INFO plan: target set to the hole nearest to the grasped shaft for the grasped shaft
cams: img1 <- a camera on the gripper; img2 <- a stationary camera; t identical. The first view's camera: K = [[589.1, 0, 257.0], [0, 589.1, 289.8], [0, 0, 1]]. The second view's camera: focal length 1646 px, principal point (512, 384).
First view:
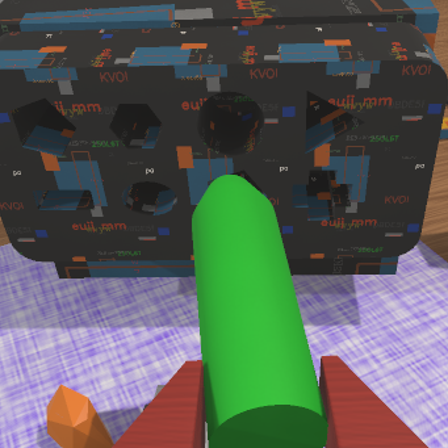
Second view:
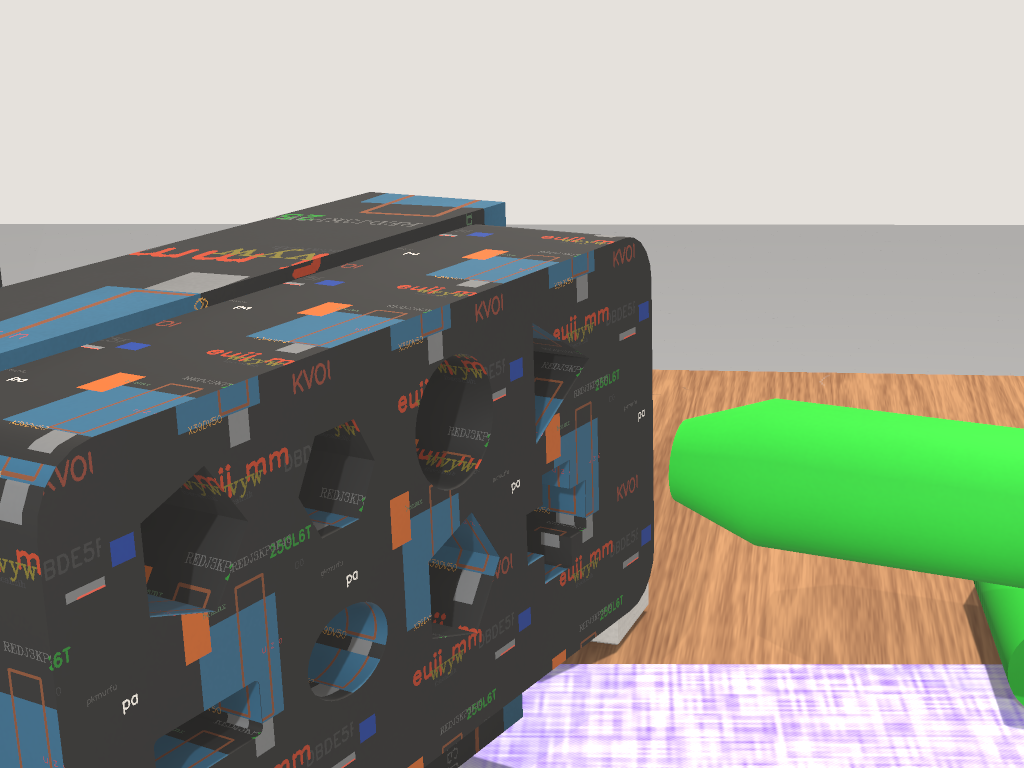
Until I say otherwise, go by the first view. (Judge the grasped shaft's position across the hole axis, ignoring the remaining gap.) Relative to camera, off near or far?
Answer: Far

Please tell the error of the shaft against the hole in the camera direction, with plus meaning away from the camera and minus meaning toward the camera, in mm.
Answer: +1 mm

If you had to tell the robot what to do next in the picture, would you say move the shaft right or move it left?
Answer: I'd say move it left.

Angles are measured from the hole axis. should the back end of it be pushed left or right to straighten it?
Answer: left
